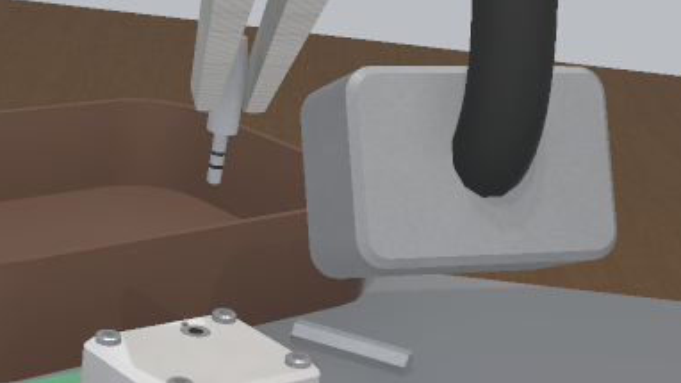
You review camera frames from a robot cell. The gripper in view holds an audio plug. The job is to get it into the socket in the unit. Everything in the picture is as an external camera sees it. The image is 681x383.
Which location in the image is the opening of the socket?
(195, 331)
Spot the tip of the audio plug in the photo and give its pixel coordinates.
(213, 182)
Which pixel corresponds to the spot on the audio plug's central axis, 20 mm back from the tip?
(225, 107)
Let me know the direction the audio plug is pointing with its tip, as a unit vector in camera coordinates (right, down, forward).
[-0.16, 0.93, 0.33]
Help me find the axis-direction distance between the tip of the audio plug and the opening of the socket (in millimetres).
42 mm
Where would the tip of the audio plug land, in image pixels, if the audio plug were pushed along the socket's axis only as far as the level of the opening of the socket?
(196, 335)
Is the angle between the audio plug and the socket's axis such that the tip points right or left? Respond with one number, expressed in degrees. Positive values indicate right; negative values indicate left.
-3
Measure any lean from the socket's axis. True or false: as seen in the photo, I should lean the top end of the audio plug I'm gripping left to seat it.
True
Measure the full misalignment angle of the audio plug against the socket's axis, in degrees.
3°
